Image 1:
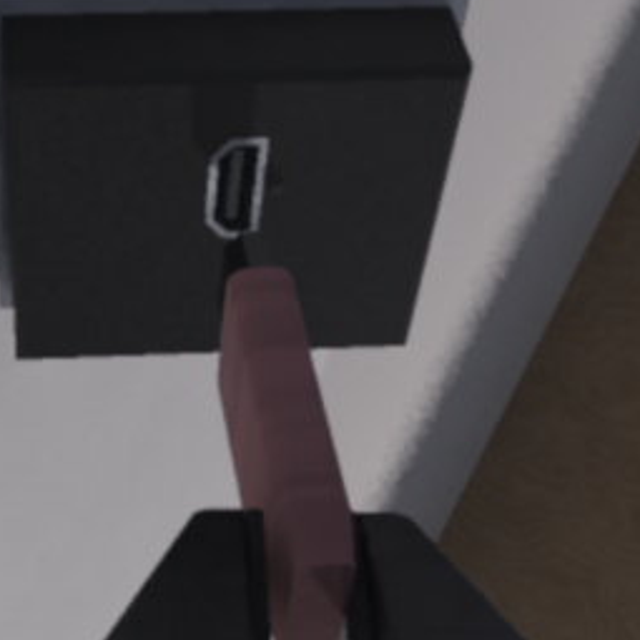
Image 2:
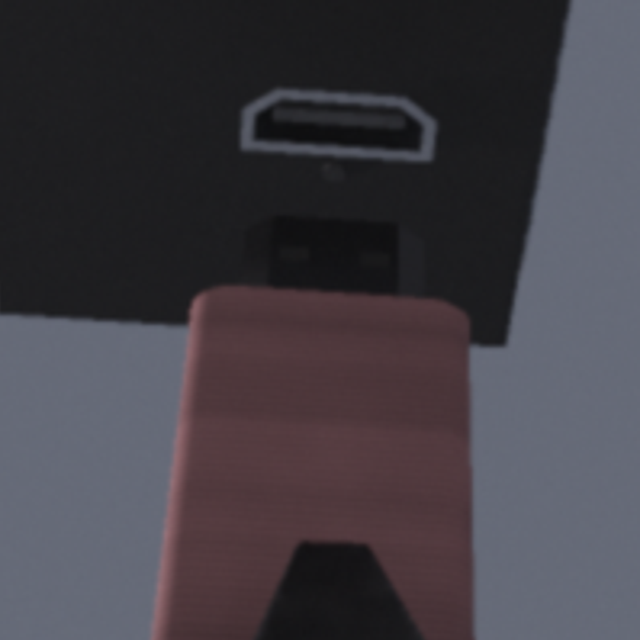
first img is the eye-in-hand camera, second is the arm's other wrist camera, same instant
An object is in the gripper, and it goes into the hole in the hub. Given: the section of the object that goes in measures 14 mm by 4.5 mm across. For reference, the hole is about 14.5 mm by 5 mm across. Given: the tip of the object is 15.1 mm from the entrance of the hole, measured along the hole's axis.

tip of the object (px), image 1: (239, 273)
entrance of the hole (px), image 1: (235, 189)
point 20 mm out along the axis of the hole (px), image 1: (256, 302)
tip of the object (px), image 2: (334, 236)
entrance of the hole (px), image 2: (338, 124)
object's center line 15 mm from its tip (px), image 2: (326, 384)
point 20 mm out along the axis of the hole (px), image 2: (330, 293)
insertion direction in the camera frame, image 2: [0.04, -0.68, 0.74]
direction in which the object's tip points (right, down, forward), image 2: [0.04, -0.70, 0.71]
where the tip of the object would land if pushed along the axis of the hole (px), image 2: (340, 112)
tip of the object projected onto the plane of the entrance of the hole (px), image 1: (224, 189)

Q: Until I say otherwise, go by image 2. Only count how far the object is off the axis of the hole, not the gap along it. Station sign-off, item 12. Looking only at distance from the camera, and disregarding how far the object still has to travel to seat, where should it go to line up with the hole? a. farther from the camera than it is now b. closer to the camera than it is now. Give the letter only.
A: a

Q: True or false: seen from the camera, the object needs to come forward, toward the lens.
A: False
